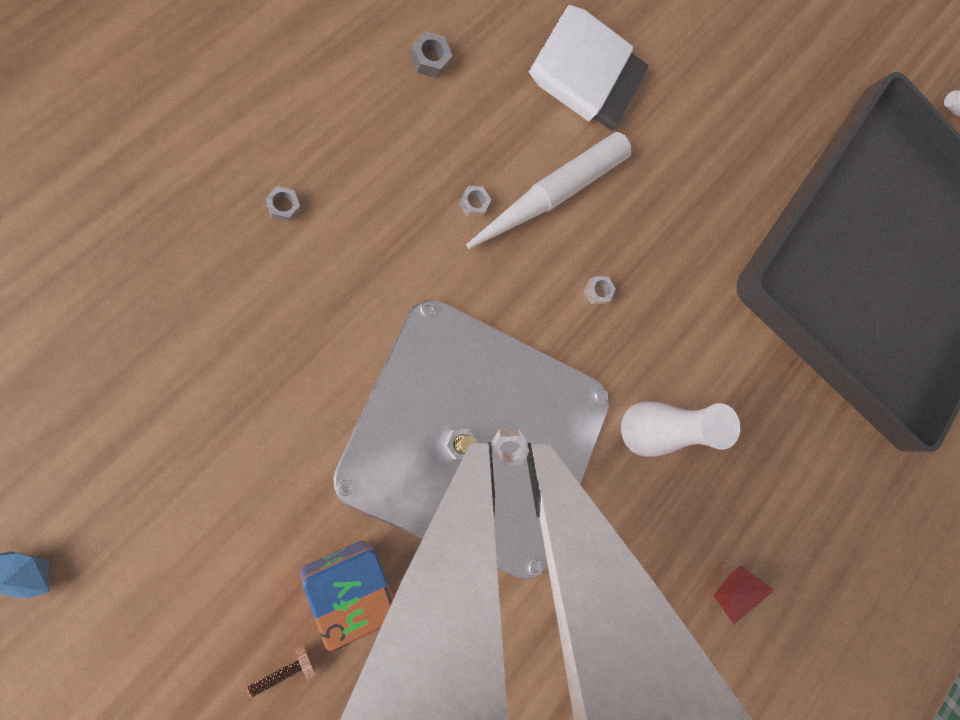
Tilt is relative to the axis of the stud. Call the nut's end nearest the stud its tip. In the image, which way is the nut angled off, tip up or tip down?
Tip up
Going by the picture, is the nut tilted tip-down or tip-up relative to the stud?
tip-up
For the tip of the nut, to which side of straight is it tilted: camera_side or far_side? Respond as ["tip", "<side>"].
["tip", "far_side"]
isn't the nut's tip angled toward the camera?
no
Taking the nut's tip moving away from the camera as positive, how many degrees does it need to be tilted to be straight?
-16°
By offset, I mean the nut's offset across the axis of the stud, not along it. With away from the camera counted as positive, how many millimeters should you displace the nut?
-4 mm
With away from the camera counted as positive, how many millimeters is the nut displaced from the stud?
4 mm
